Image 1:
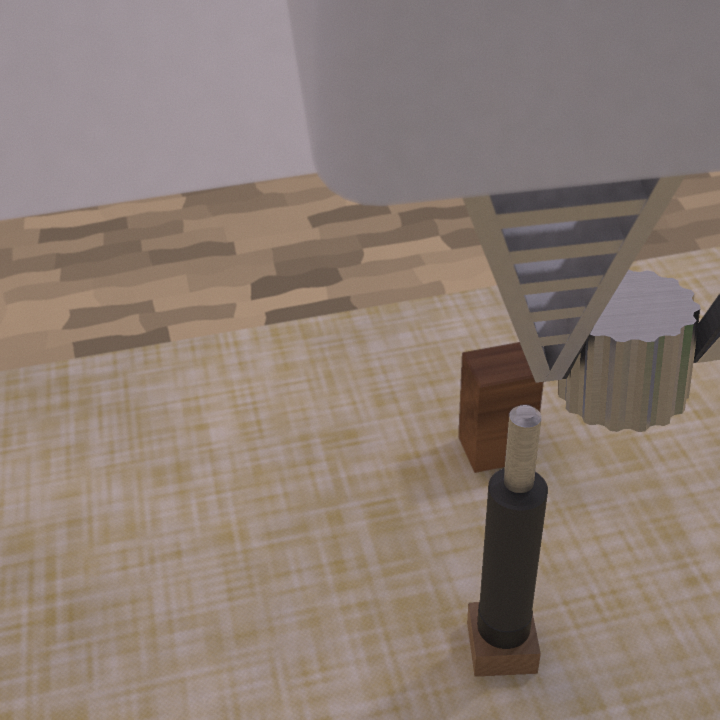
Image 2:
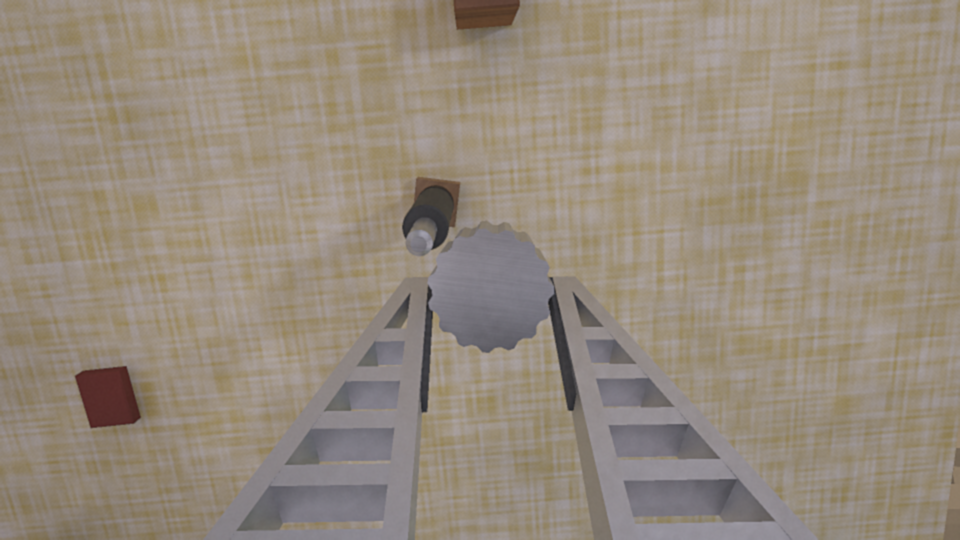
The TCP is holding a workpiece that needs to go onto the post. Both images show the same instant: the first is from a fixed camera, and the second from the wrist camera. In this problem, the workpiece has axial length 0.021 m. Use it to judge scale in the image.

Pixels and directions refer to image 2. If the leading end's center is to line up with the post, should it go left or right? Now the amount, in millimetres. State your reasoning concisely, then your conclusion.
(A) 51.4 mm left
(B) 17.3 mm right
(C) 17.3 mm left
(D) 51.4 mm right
Leading end at (491, 274), post at (418, 244)
Gap along the axis ≈ 7.6 mm
Pushed straight on, it lands at (490, 266)
Its miss has a component of 71.4 px right
Scale that way ≈ 4.12 px/mm
Offset = 71.4 / 4.12 = 17.3 mm
Answer: C
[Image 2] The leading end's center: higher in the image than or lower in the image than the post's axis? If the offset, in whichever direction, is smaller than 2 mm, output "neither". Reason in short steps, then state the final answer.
Leading end at (491, 274), post at (418, 244)
Gap along the axis ≈ 7.6 mm
Pushed straight on, it lands at (490, 266)
Its miss has a component of 22.7 px down in the image
Scale that way ≈ 4.02 px/mm
Offset = 22.7 / 4.02 = 5.6 mm
Answer: Lower
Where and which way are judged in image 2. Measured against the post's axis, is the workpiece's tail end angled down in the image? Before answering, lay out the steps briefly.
Leading end at (491, 274)
20 mm back along its center line: (490, 291)
If it were straight, that would be at (495, 299)
The difference has a component of 8.2 px up in the image
At about 4.84 px/mm, that's 8.2 / 4.84 = 1.7 mm
Its tail end leans asin(1.7 / 20) = 5° that way, so its leading end points down in the image
Answer: No
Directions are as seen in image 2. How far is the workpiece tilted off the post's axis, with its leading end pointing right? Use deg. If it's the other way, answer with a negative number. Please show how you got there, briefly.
Leading end at (491, 274)
20 mm back along its center line: (490, 291)
If it were straight, that would be at (495, 299)
The difference has a component of 4.7 px left
At about 5.04 px/mm, that's 4.7 / 5.04 = 0.9 mm
Its tail end leans asin(0.9 / 20) = 3° that way, so its leading end points right
Answer: 3
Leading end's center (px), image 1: (622, 391)
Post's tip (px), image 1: (525, 411)
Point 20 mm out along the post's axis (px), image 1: (533, 335)
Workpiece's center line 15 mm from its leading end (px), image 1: (627, 328)
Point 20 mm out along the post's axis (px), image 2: (410, 263)
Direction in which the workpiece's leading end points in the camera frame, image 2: [0.03, -0.17, 0.99]
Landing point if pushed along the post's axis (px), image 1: (617, 419)
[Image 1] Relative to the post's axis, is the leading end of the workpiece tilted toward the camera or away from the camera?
Toward
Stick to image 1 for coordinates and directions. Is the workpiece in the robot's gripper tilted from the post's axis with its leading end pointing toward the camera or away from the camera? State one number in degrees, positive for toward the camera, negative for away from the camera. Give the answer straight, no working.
3
